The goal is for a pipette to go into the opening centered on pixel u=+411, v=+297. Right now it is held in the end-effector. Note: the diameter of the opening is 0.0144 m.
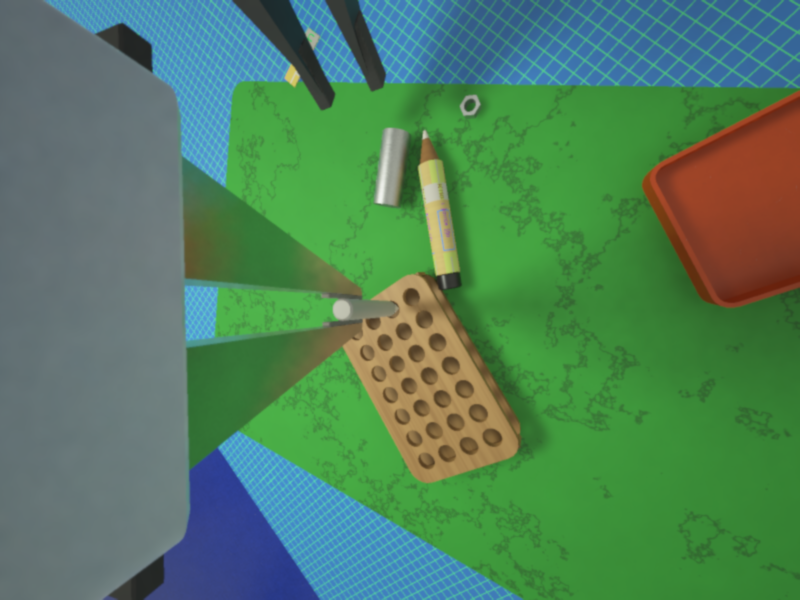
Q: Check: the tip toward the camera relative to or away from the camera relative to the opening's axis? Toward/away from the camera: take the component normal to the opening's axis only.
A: away
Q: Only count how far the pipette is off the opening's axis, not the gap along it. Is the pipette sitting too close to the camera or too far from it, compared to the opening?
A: Too far
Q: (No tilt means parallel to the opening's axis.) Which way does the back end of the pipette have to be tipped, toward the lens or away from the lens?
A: Away from the lens
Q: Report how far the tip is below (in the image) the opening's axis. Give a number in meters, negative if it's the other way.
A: +0.0056
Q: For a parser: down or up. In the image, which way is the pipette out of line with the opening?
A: down
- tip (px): [397, 308]
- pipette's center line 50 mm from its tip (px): [372, 308]
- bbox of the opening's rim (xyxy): [402, 287, 419, 306]
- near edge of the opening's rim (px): [419, 294]
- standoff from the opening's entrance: 0.0064 m
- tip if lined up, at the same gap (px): [407, 297]
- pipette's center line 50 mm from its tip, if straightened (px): [364, 318]
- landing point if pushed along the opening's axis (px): [400, 307]
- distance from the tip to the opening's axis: 0.0122 m
